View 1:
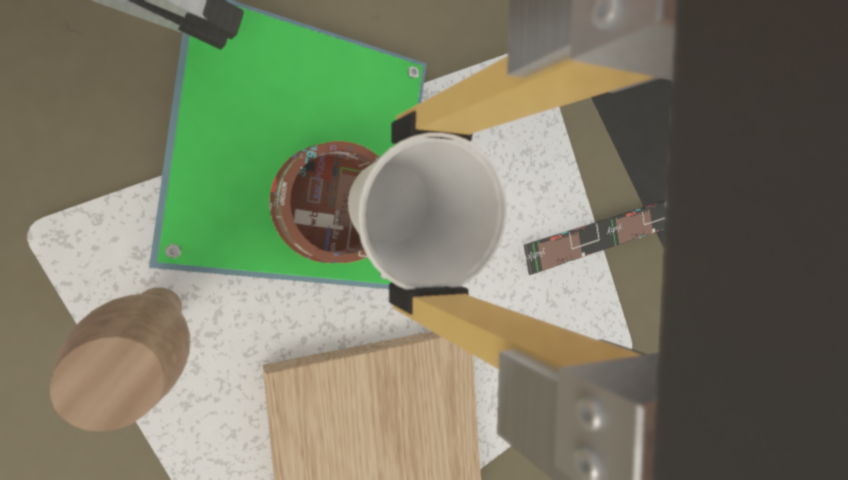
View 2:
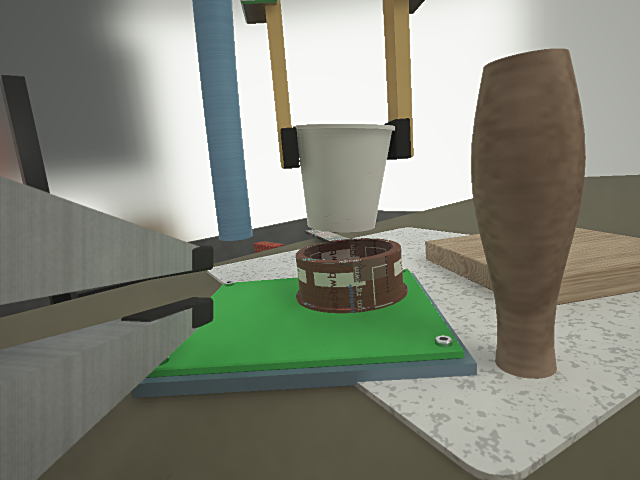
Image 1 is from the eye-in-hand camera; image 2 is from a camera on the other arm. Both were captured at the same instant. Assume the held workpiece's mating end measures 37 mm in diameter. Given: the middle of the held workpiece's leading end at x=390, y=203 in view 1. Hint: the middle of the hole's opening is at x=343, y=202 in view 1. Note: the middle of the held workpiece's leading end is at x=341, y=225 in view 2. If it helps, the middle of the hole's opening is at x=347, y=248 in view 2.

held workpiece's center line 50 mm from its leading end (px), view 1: x=434, y=214
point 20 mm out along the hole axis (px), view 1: x=356, y=201
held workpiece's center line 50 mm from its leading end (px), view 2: x=343, y=132
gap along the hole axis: 9.5 mm
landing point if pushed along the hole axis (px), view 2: x=342, y=242
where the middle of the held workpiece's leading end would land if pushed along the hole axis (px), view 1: x=382, y=204

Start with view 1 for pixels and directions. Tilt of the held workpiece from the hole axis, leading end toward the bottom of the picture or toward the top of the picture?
up

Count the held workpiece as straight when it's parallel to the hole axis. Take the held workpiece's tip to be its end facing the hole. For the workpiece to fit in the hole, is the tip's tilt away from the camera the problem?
Yes

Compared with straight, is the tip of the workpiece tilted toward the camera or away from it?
The tip is tilted 3.4° away from the camera.

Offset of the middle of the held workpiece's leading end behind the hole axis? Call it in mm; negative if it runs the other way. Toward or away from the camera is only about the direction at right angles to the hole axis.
18.0
